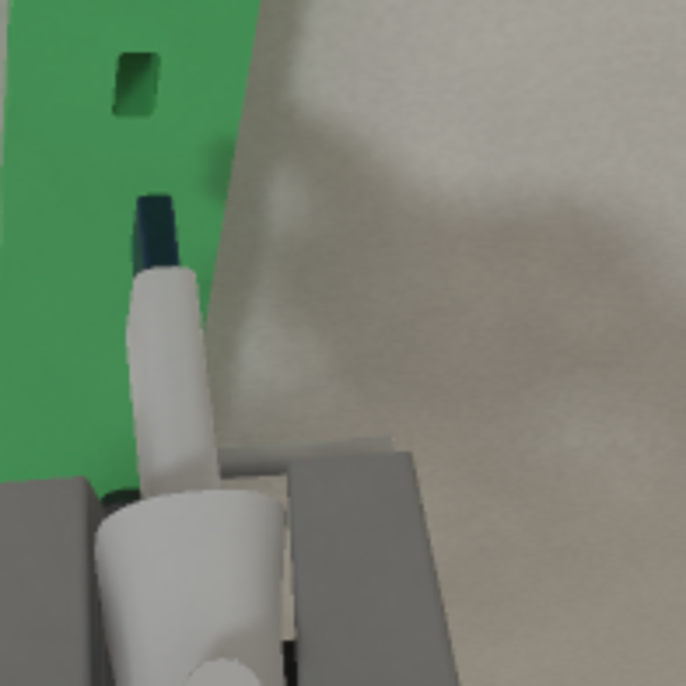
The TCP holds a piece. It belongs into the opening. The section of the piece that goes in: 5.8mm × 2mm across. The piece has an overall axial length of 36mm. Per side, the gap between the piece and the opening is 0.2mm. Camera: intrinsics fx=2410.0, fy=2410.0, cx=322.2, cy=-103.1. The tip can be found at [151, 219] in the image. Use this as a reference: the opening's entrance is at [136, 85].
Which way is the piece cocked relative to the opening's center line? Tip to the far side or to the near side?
Near side

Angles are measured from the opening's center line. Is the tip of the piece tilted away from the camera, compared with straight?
No

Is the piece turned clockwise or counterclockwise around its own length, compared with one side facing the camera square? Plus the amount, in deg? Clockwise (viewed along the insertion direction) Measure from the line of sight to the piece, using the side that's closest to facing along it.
7° clockwise

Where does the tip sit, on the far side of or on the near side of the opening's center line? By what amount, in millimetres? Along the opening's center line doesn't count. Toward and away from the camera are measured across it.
1.6 mm to the far side

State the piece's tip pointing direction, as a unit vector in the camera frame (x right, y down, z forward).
[-0.14, -0.80, 0.59]

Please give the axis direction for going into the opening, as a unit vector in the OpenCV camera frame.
[-0.08, -0.75, 0.66]

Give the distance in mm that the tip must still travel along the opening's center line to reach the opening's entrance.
8.2 mm

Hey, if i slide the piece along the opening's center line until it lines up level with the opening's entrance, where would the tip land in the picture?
[145, 101]

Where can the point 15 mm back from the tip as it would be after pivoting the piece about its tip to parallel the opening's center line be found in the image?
[161, 462]

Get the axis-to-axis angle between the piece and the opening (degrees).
6
